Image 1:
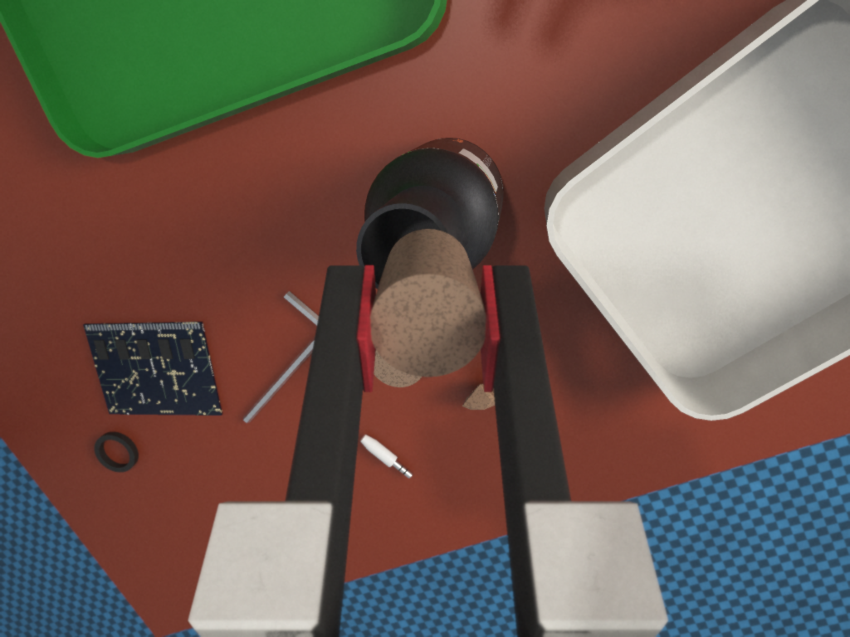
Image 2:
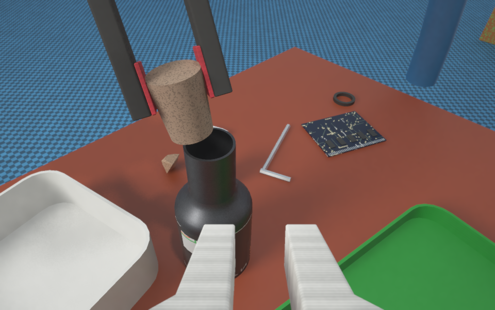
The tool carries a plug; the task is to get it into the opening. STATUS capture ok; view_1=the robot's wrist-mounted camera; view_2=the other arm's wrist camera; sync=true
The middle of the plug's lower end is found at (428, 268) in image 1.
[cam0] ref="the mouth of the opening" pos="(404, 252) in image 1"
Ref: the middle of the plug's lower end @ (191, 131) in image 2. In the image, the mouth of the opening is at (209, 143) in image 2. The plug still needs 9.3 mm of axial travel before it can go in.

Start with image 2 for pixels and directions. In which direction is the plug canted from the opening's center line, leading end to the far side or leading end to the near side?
near side
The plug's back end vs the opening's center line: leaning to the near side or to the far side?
far side
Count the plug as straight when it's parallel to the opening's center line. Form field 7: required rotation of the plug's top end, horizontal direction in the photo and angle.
Right, 10°
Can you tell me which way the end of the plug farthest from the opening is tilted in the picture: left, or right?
Left
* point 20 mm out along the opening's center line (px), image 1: (390, 270)
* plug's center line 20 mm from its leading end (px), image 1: (428, 297)
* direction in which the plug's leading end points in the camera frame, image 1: [0.00, -0.47, 0.88]
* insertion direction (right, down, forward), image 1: [0.15, -0.35, 0.93]
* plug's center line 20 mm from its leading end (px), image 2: (182, 100)
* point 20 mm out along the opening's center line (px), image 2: (207, 115)
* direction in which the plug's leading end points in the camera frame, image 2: [0.17, 0.78, 0.60]
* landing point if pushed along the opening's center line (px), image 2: (193, 144)
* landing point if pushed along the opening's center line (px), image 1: (432, 259)
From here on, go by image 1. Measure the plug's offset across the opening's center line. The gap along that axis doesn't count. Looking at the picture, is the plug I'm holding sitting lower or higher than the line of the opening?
lower
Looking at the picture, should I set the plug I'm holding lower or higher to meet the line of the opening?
higher
